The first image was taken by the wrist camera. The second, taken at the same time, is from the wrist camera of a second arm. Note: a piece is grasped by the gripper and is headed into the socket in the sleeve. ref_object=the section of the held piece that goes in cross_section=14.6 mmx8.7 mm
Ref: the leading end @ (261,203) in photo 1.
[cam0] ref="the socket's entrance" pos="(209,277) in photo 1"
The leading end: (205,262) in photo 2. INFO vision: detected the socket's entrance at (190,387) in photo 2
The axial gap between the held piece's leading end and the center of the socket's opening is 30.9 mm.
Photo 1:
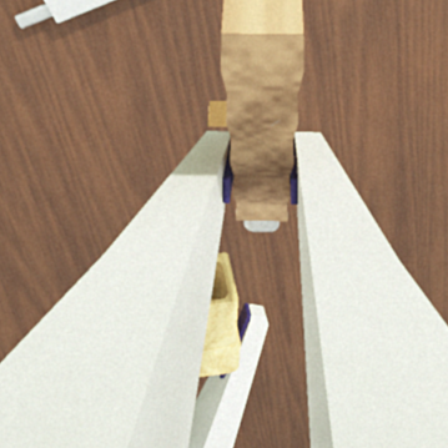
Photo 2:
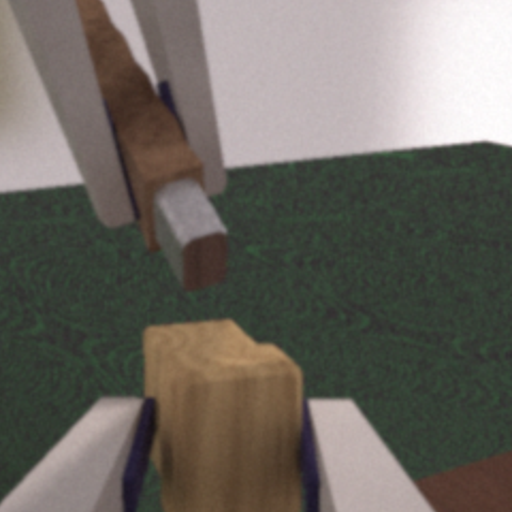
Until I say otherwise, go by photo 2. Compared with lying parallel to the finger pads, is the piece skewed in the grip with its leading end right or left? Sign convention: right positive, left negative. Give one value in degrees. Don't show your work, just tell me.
-1

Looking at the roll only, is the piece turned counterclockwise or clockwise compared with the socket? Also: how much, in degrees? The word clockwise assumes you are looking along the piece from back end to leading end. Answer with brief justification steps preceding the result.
Across its leading end, its midline runs from (183,269) to (226,255)
Matched to the socket, that would run from (183,265) to (226,258)
So it's rolled about 12° clockwise
So: 12° clockwise

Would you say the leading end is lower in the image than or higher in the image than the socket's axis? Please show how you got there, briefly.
Leading end at (205,262), socket at (190,387)
Gap along the axis ≈ 30.9 mm
Pushed straight in, it lands at (262,308)
Its miss has a component of 72.3 px up in the image
Scale that way ≈ 6.65 px/mm
Offset = 72.3 / 6.65 = 10.9 mm
So: higher

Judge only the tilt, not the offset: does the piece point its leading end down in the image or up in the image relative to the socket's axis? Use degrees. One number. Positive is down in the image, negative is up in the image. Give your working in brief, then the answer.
Leading end at (205,262)
50 mm back along its center line: (114,98)
If it were straight, that would be at (146,214)
The difference has a component of 121.2 px up in the image
At about 4.55 px/mm, that's 121.2 / 4.55 = 26.6 mm
Its back end leans asin(26.6 / 50) = 32° that way, so its leading end points down in the image
So: 32

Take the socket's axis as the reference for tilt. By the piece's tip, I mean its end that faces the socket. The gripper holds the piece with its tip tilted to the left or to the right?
The tip is tilted to the right.

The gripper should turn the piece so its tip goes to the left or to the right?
So the tip goes to the left.

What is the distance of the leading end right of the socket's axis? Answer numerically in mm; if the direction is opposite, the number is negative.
10.7
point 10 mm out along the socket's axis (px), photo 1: (210,247)
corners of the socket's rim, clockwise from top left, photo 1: (191,260), (221,257), (229,296), (196,299)
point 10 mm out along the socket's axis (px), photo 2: (174,364)
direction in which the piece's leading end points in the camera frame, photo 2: [0.38, 0.67, -0.63]
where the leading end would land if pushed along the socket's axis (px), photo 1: (255,303)
